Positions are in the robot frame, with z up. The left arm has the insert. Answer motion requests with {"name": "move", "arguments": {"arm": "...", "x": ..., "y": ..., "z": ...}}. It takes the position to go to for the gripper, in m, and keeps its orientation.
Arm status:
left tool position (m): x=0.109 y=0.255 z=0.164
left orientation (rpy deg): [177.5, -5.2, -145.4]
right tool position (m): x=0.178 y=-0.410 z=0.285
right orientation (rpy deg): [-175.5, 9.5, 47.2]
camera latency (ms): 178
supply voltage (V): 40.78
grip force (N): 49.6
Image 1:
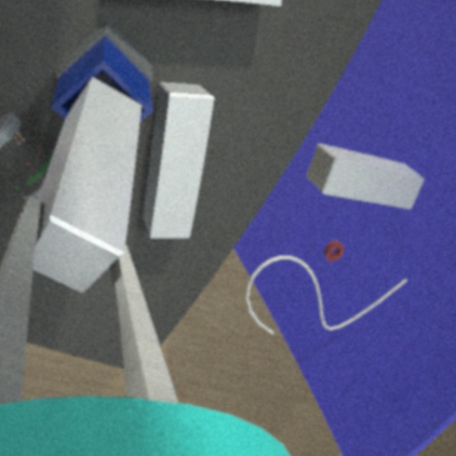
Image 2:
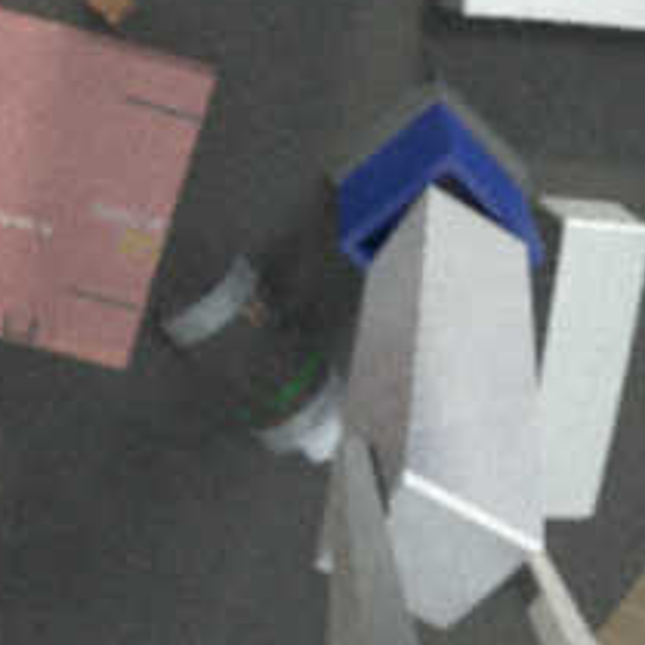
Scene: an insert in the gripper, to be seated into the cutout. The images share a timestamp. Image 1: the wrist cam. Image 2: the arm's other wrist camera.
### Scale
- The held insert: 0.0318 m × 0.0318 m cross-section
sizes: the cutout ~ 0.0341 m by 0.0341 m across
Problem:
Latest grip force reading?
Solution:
49.6 N
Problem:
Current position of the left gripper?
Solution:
x=0.109 y=0.255 z=0.164
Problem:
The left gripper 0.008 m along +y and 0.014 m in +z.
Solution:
{"name": "move", "arguments": {"arm": "left", "x": 0.109, "y": 0.263, "z": 0.178}}
